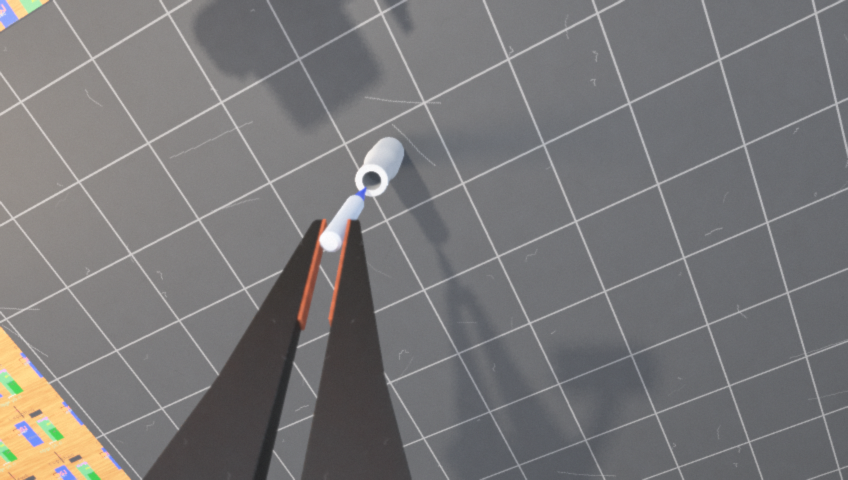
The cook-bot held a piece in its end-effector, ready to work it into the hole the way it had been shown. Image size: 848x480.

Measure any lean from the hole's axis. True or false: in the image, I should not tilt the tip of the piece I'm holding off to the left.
False
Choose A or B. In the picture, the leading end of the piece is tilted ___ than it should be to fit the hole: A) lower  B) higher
B
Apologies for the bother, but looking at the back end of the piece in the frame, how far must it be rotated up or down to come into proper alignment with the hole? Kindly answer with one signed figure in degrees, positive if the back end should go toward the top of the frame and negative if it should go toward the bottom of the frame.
+4°
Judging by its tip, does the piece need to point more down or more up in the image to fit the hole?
down
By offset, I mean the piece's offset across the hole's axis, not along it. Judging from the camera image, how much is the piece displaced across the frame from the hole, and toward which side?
2.7 mm toward the left
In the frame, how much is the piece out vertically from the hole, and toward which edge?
3.1 mm, toward the bottom edge
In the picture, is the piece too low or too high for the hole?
It's too low in the picture.
